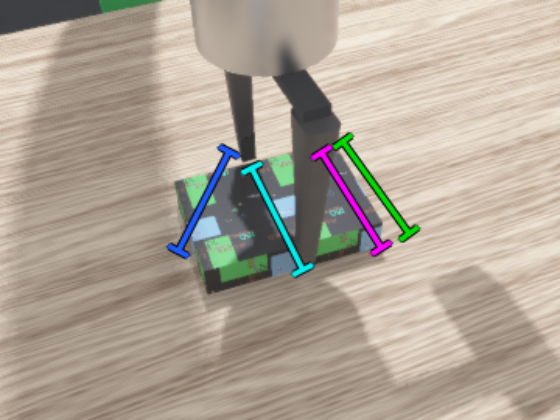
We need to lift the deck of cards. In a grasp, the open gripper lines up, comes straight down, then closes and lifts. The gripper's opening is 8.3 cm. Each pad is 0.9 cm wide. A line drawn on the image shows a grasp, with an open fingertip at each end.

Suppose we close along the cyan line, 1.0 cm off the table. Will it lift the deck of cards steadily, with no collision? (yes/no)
yes
